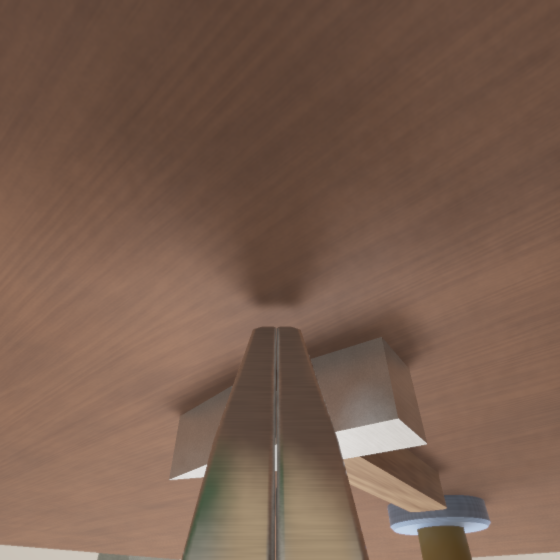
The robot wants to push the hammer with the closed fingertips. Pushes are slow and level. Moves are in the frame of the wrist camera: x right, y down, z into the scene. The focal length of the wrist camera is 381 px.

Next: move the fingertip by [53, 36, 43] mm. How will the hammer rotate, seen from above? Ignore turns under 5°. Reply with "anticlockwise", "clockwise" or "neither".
clockwise
